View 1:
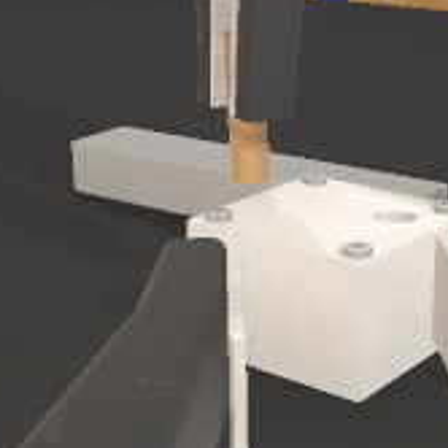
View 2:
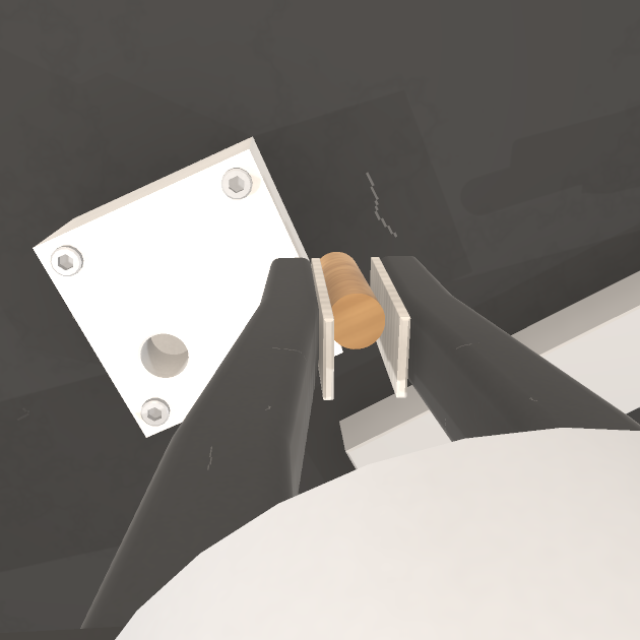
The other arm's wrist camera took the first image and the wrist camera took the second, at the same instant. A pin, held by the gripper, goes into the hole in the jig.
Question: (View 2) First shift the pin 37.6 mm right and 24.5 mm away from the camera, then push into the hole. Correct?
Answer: No. That move goes the wrong way. Swing the pin's back end 3° away from the camera, pivoting on its tip. Move the pin 37.6 mm left and 24.5 mm away from the camera. Then push it straight in.
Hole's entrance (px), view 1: (394, 215)
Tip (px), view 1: (250, 178)
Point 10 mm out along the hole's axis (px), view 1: (396, 176)
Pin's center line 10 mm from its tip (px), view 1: (248, 142)
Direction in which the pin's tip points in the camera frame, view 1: [0.03, 0.90, 0.43]
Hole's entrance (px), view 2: (164, 357)
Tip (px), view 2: (336, 273)
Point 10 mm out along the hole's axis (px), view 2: (157, 373)
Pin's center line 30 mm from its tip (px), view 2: (350, 308)
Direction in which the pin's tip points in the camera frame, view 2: [-0.08, -0.27, 0.96]
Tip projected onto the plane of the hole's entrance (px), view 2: (335, 271)
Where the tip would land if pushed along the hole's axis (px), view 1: (250, 185)
